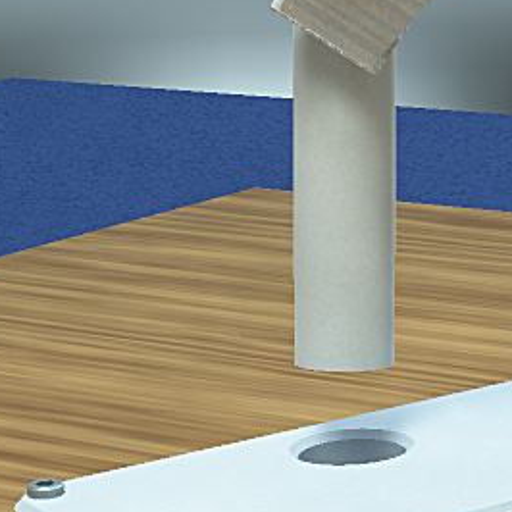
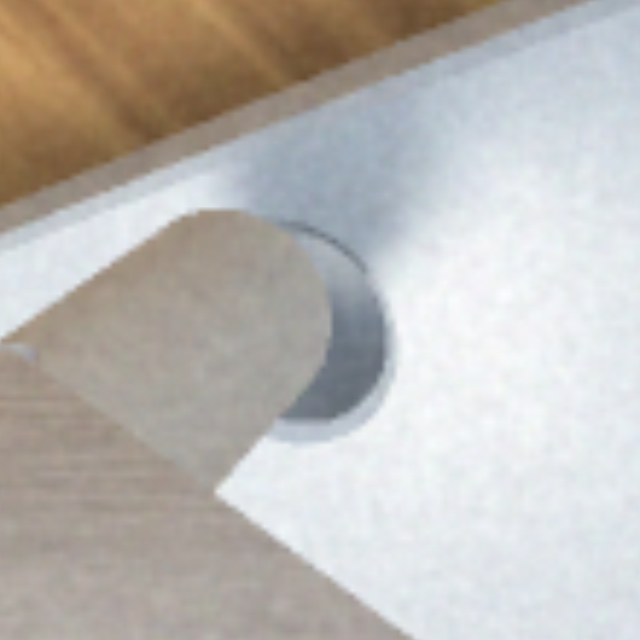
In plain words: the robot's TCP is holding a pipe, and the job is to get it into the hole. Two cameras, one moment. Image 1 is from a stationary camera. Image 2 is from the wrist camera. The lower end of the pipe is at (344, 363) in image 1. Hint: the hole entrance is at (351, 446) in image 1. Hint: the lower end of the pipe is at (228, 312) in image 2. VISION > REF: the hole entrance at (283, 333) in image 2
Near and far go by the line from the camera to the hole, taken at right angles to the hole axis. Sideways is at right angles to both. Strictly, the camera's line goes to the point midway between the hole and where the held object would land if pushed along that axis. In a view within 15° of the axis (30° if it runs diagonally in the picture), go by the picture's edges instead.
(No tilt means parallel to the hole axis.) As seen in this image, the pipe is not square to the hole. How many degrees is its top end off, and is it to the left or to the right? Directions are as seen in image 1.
3 degrees, to the right
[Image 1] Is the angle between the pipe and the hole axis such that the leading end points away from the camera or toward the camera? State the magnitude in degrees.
toward, 6°
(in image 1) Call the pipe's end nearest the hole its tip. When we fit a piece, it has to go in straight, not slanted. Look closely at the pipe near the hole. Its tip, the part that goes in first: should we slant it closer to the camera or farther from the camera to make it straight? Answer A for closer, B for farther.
B
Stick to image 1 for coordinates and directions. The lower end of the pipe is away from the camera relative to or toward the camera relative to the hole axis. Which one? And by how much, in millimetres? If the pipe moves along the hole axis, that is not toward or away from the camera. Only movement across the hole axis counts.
away, 6.8 mm
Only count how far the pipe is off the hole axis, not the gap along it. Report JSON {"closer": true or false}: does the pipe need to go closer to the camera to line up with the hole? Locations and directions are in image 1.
{"closer": true}
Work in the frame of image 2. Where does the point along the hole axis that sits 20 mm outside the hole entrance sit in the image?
(185, 437)
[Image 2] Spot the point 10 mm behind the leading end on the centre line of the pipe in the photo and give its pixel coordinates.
(182, 354)
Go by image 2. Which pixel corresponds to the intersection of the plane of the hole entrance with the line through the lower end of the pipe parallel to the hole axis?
(285, 257)
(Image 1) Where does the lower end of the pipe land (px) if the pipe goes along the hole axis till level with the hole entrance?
(349, 434)
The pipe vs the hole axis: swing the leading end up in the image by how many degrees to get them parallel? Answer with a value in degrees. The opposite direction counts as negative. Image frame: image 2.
1
